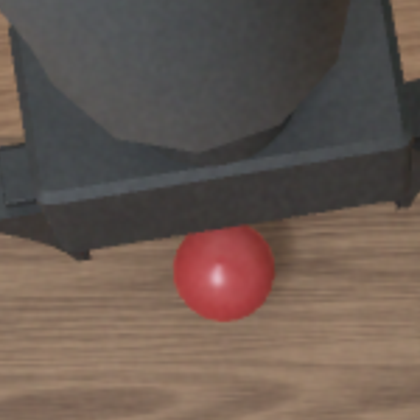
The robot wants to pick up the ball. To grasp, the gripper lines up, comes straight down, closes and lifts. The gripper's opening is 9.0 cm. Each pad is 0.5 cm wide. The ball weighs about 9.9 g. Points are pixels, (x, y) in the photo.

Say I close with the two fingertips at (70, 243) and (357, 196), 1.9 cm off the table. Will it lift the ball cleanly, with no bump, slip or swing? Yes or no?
No
